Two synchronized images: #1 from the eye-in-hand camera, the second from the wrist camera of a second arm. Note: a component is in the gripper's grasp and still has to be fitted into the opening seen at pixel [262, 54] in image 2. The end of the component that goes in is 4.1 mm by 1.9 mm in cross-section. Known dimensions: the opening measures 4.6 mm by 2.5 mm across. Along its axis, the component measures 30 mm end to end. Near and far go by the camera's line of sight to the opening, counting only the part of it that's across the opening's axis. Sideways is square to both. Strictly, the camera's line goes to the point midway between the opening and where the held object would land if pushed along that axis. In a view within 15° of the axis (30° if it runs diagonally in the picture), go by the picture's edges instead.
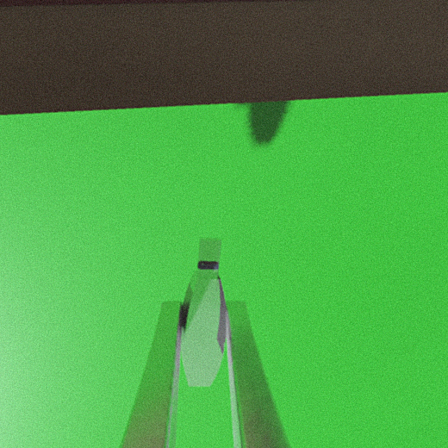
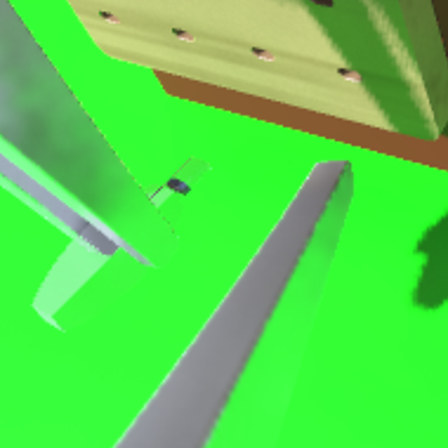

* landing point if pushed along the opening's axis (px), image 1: (210, 71)
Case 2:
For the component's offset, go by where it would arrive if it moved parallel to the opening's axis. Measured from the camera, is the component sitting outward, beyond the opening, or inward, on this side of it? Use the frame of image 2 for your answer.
Inward
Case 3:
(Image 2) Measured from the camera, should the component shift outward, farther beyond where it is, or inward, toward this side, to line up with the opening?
Outward
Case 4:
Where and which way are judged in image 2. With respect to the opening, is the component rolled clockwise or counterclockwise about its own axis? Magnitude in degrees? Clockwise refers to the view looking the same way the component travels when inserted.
counterclockwise, 4°
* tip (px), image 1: (210, 239)
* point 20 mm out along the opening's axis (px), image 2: (197, 135)
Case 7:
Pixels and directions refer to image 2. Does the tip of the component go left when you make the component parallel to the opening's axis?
yes
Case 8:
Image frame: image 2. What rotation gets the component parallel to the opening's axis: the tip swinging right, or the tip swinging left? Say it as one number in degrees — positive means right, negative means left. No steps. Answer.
-6
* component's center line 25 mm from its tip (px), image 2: (75, 291)
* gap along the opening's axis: 28.9 mm
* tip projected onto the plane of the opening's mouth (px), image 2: (301, 34)
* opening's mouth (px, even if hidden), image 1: (132, 71)
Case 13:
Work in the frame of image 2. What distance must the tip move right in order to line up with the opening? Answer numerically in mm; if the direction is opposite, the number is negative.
-3.1
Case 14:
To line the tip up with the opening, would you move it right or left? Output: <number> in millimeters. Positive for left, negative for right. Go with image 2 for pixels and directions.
3.1
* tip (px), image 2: (201, 162)
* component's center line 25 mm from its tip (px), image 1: (199, 359)
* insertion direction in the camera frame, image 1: [-0.03, -0.92, -0.38]
